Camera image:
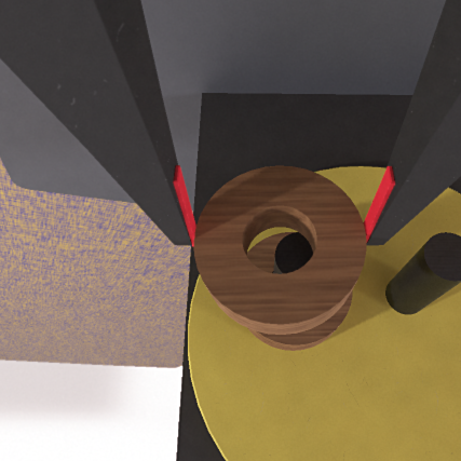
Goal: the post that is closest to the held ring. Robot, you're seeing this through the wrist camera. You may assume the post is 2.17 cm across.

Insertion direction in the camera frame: [-0.02, 0.39, 0.92]

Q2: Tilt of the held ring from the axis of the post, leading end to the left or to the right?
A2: Right

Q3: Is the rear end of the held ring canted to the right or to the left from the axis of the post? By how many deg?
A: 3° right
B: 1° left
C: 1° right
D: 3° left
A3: D

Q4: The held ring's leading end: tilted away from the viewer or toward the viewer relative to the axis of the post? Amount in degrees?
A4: 1° away

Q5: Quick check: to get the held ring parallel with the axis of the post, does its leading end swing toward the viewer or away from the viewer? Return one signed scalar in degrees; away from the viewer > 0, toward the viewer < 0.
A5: -1

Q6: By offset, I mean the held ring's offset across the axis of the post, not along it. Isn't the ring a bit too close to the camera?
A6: Yes

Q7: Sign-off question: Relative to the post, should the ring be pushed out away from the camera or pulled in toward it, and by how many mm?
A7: Out away from the camera, 6.8 mm
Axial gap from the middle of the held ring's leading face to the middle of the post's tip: 11.3 mm
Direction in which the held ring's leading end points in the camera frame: [0.03, 0.39, 0.92]
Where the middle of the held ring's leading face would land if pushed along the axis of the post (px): [278, 267]
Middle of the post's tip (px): [301, 255]
